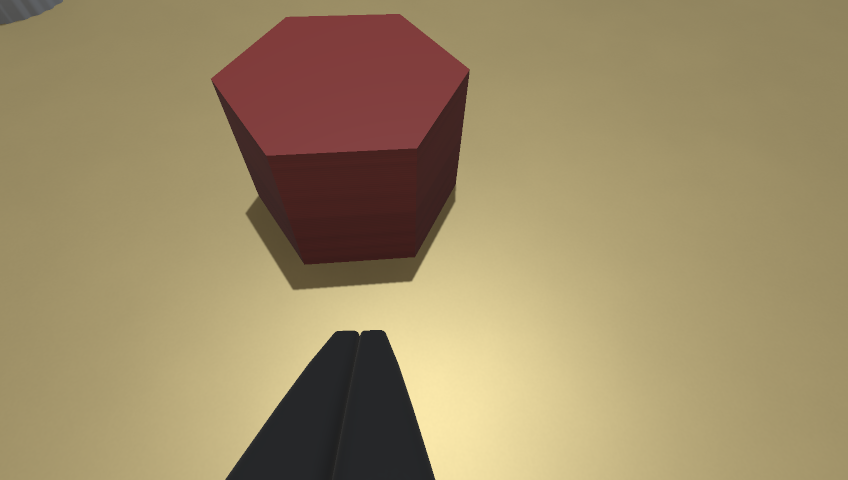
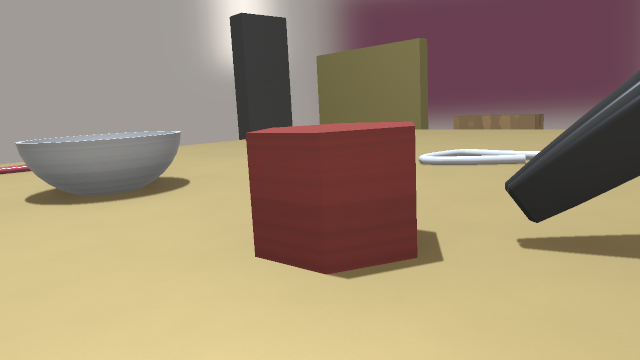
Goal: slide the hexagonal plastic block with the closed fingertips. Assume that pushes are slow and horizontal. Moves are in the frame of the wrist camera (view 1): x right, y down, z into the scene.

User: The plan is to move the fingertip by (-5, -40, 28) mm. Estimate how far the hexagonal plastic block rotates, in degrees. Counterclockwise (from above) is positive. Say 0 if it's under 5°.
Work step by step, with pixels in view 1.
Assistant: The push goes from (361, 357) to (356, 189).
In view 1, it goes mostly up.
The center of mass is at (352, 139). Projected to the push's height, it's at (354, 159).
The push's line passes through the center of mass.
Pushing up, through the center of mass, slides it with almost no turn.
Answer: 0

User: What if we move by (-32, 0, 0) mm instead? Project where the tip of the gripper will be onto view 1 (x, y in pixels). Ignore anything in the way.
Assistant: (216, 357)

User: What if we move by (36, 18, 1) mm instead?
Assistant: (523, 438)
